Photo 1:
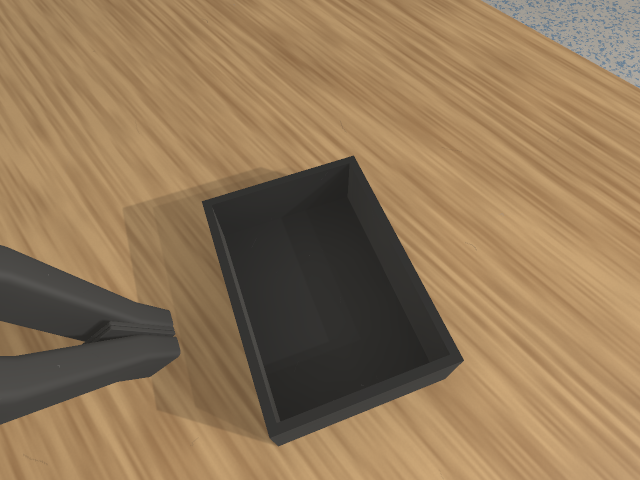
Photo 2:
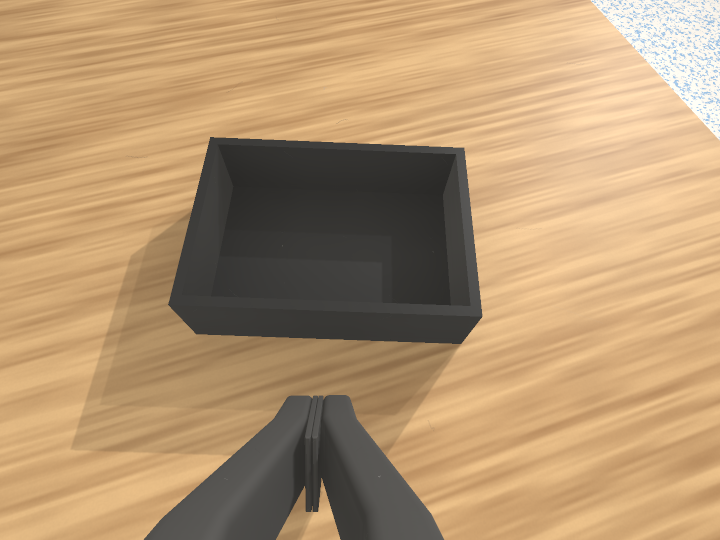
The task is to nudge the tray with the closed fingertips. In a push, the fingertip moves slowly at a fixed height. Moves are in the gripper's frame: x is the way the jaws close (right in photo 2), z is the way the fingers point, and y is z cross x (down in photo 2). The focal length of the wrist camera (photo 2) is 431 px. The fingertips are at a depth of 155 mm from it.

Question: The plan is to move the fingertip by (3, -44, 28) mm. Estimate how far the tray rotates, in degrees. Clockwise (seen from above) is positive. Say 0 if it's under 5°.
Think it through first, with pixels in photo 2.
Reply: The push goes from (318, 425) to (329, 293).
In photo 2, it goes mostly up.
The center of mass is at (333, 244).
The push's line passes through the center of mass.
Pushing up, through the center of mass, slides it with almost no turn.
Answer: 0

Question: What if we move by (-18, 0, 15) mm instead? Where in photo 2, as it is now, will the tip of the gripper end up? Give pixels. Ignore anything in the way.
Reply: (273, 409)

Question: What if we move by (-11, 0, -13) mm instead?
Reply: (281, 443)
